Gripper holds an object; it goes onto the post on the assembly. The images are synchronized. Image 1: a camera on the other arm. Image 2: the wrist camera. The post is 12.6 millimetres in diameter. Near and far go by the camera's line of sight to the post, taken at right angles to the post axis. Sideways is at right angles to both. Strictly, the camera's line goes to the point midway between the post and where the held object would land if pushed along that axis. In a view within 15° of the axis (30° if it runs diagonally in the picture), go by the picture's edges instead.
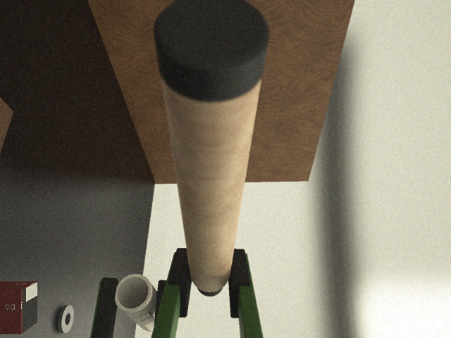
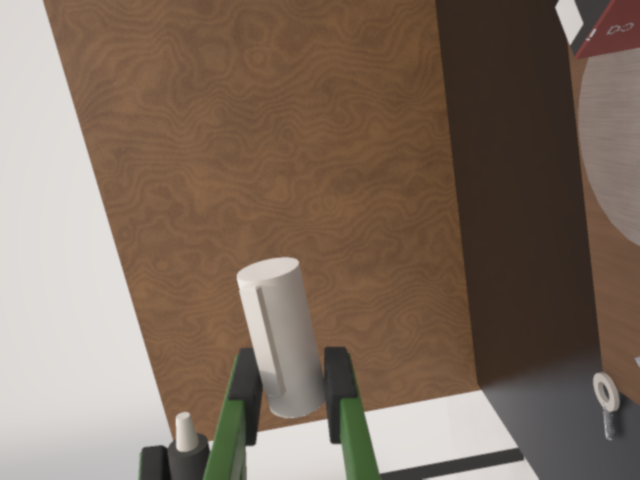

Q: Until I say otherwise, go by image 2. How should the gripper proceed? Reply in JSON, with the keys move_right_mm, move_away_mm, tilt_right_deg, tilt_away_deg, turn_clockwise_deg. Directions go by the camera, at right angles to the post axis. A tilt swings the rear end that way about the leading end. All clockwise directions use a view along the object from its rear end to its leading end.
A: {"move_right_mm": -32.2, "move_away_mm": 7.4, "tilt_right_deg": 6, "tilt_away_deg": 1, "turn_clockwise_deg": 0}

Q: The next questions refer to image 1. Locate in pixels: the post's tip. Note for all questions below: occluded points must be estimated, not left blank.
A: [210, 288]

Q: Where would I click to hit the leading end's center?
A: [132, 292]

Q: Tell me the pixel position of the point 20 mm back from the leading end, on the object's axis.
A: [144, 304]

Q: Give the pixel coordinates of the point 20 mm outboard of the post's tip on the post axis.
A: [210, 299]

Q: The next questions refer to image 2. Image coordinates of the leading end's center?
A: [298, 400]

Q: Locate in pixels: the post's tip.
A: [182, 415]

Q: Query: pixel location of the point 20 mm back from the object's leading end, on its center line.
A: [283, 336]

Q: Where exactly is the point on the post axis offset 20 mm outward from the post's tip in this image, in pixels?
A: [171, 350]

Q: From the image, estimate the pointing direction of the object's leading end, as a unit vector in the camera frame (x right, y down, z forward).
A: [0.19, 0.94, 0.27]

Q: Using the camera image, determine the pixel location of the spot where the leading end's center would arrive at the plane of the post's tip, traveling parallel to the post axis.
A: [299, 406]

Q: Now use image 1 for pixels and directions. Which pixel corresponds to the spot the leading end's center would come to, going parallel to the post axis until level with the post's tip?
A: [132, 291]
